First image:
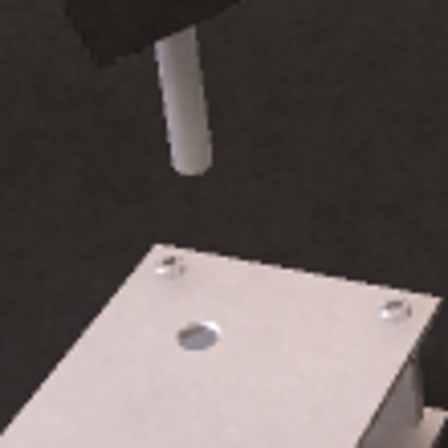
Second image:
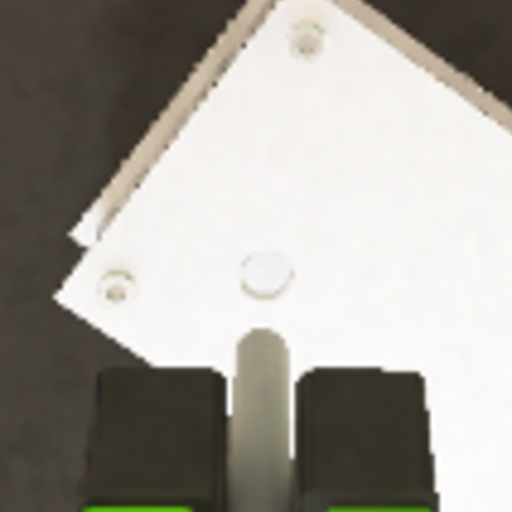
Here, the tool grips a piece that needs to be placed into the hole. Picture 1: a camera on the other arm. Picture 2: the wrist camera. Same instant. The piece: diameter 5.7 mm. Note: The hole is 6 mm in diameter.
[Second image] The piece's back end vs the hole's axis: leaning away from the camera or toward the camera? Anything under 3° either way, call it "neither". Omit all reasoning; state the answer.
neither
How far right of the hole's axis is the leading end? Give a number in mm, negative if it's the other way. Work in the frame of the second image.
-1.1
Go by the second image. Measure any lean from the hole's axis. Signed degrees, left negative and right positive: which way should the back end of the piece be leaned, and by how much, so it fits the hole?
+2.1°
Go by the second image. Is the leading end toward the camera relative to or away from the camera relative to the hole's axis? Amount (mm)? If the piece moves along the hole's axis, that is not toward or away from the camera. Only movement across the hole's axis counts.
toward, 3.0 mm
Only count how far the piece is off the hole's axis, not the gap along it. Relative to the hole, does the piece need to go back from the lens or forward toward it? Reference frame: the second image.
Back from the lens, 3.0 mm.
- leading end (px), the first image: [193, 165]
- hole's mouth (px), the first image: [198, 336]
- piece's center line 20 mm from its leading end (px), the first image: [176, 44]
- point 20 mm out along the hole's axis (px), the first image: [183, 228]
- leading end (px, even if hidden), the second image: [262, 351]
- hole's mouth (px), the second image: [265, 275]
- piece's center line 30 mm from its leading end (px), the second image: [259, 492]
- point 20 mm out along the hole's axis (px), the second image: [271, 340]
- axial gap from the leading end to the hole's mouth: 29.6 mm
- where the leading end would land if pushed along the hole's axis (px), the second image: [255, 253]
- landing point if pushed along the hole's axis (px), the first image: [216, 326]
